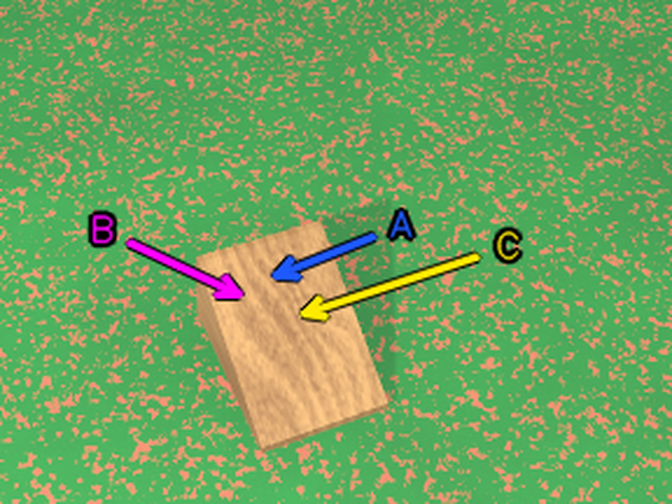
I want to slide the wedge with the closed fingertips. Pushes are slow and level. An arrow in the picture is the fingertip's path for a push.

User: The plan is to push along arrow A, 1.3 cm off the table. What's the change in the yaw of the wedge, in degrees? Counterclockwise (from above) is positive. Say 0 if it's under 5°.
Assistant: 34
